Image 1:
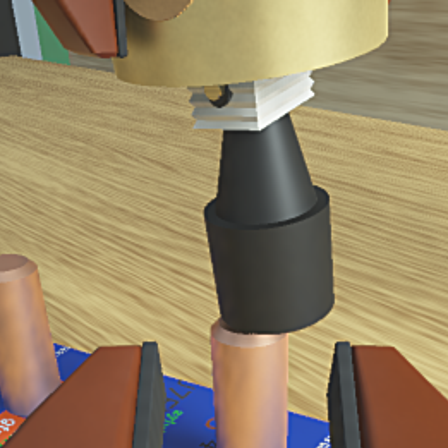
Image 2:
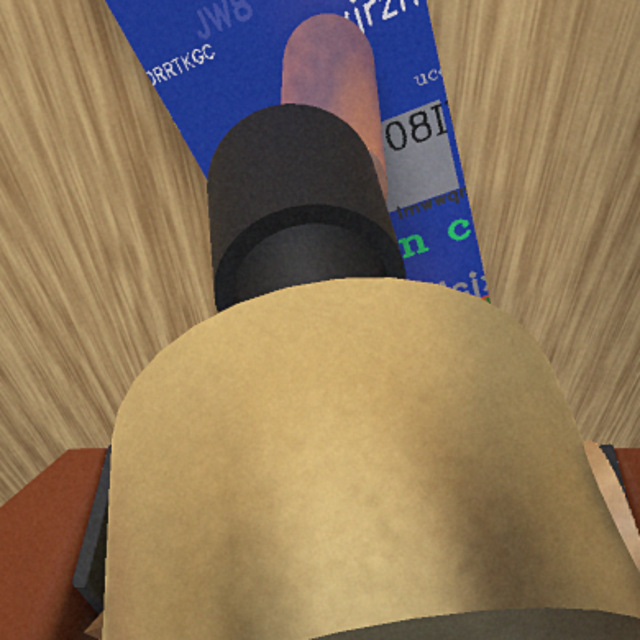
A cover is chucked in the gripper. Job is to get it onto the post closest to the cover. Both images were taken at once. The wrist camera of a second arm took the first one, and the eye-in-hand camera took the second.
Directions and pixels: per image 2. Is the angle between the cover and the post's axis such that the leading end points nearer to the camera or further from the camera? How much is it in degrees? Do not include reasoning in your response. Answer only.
Nearer, 0.5°
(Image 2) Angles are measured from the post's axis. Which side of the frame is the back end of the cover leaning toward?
Right
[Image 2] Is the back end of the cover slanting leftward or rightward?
It slants rightward.
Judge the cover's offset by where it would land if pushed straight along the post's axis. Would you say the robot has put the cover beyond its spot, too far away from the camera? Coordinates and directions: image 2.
No
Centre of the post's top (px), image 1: (249, 320)
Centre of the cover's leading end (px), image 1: (276, 305)
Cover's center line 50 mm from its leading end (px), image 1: (248, 47)
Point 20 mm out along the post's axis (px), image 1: (247, 229)
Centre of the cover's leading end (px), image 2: (293, 193)
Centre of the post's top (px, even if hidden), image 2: (332, 199)
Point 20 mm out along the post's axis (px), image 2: (335, 284)
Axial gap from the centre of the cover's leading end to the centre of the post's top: 2.6 mm
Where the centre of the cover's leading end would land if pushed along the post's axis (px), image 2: (293, 184)
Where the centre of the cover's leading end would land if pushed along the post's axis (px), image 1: (276, 316)
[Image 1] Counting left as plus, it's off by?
-6.0 mm
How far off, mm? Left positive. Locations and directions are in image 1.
-6.0 mm
